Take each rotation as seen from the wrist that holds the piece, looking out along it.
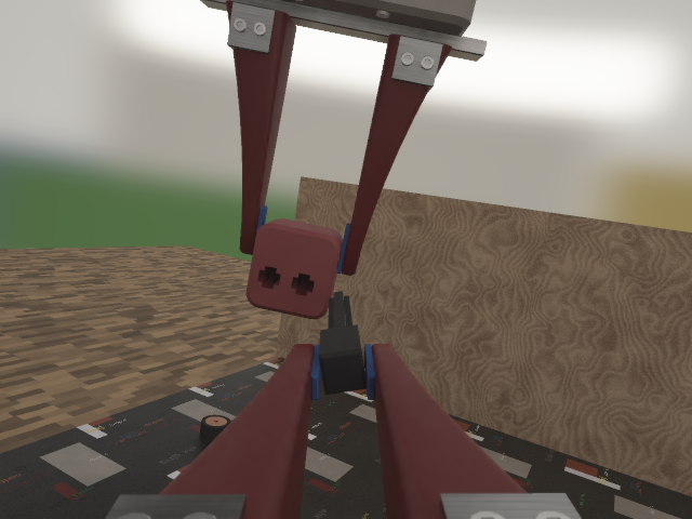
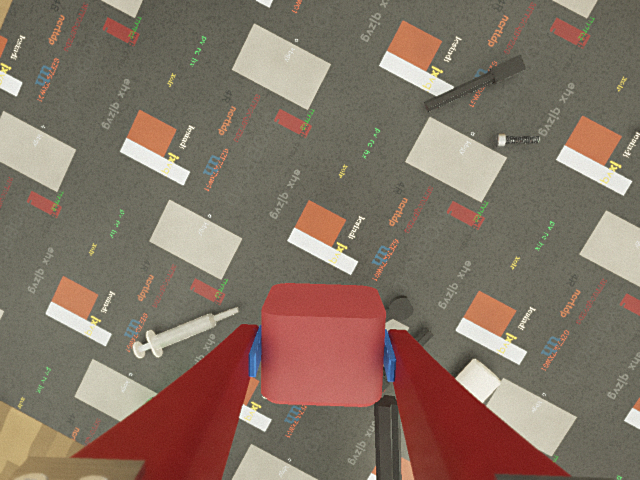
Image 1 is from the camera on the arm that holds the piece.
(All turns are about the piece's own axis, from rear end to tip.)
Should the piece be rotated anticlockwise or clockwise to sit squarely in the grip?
Clockwise
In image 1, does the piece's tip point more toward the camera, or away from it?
Away
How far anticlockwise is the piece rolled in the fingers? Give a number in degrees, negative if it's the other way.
8
